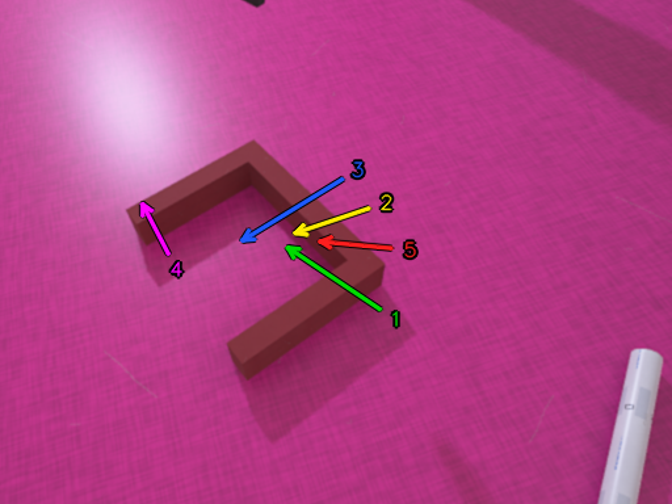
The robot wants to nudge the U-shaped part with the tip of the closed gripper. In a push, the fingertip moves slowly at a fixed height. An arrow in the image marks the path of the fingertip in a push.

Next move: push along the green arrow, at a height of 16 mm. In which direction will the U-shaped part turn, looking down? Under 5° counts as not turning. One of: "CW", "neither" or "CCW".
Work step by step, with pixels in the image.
The push goes from (380, 309) to (287, 247).
In the image, it goes mostly left.
The center of mass is at (269, 234).
The push's line passes through the center of mass.
Pushing left, through the center of mass, slides it with almost no turn.
Answer: neither
